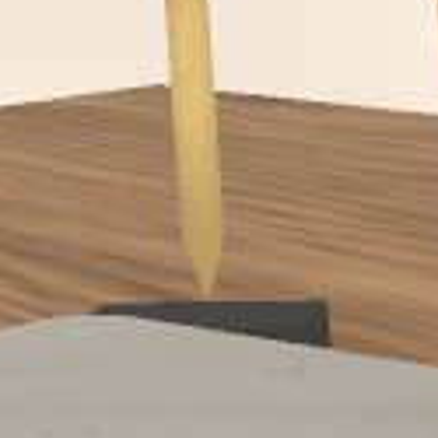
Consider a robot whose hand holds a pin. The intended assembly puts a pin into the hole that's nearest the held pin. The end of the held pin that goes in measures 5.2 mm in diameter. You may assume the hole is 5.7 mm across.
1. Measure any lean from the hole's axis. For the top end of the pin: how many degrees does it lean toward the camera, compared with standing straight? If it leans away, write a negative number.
+9°
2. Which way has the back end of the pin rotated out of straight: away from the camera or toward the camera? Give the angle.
Toward the camera, 9°
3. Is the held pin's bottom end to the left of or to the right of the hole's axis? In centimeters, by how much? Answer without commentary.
left, 0.81 cm
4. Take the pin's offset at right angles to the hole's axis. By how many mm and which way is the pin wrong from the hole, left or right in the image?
8.1 mm left
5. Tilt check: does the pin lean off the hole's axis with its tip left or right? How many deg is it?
left, 2°
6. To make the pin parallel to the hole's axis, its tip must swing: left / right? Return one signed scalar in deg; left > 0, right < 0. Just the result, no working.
-2
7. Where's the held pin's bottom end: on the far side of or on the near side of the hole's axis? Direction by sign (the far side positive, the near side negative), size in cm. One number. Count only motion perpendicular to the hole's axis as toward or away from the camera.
+0.60
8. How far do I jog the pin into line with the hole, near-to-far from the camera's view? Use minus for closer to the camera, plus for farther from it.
-6.0 mm
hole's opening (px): x=283, y=373
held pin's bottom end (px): x=207, y=294
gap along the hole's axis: 0.88 cm
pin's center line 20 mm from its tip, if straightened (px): x=189, y=133
